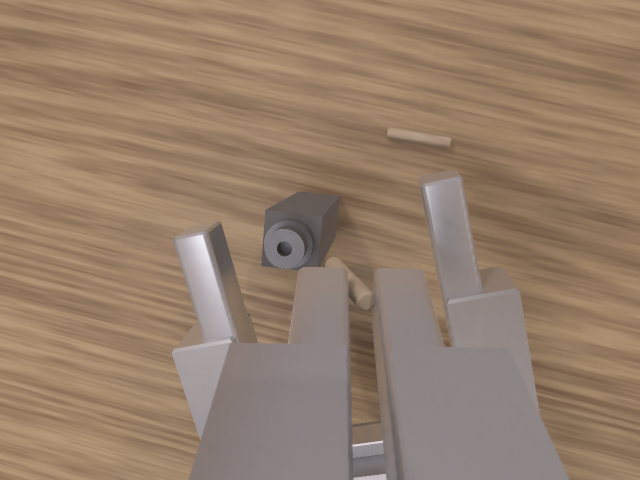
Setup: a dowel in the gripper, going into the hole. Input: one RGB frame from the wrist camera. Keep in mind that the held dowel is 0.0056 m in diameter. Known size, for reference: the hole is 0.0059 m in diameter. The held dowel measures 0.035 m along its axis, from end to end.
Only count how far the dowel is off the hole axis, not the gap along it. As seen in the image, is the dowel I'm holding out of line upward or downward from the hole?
upward

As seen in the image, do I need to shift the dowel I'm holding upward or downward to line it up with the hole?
downward

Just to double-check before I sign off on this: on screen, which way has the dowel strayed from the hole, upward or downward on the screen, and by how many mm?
Upward, 1.3 mm

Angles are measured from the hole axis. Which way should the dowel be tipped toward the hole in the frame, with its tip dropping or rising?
dropping

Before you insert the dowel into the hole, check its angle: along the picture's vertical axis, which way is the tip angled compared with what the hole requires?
Up

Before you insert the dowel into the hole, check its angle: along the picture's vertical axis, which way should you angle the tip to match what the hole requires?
Down

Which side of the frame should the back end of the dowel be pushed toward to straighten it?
Left

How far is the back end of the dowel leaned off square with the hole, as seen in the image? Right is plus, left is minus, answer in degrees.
20°

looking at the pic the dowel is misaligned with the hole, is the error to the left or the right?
to the right
